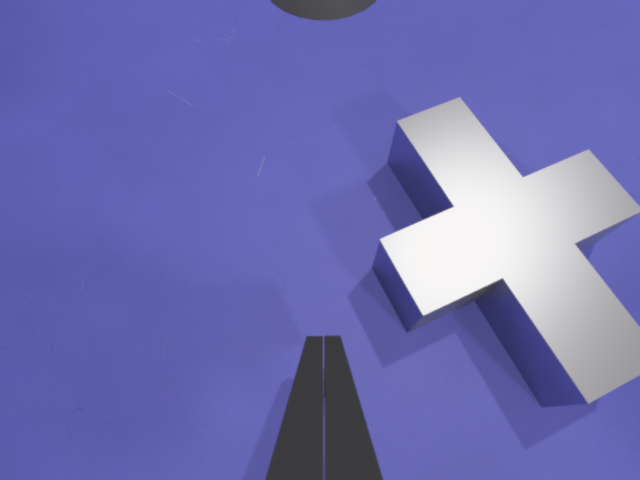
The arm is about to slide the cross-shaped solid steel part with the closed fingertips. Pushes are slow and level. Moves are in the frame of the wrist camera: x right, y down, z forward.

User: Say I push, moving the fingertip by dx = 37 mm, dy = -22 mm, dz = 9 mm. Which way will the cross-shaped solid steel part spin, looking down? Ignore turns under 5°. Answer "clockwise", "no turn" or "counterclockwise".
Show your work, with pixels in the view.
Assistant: The push goes from (323, 353) to (467, 257).
In the view, it goes mostly right.
The center of mass is at (497, 241). Projected to the push's height, it's at (502, 236).
The push's line passes through the center of mass.
Pushing right, through the center of mass, slides it with almost no turn.
Answer: no turn

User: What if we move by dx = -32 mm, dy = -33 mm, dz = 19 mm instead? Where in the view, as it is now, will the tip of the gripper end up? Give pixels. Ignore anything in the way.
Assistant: (208, 216)
